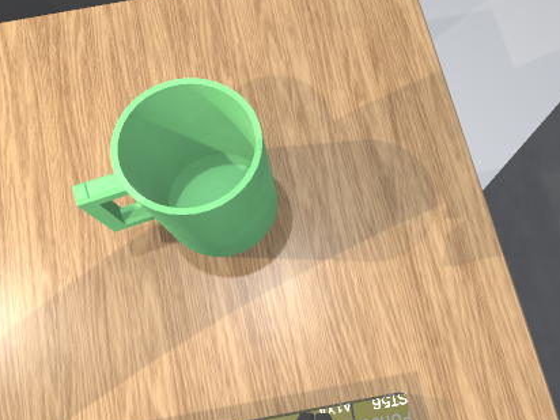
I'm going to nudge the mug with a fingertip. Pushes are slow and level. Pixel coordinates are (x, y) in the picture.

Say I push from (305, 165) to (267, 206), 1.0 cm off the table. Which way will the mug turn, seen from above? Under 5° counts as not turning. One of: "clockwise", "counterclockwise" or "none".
clockwise
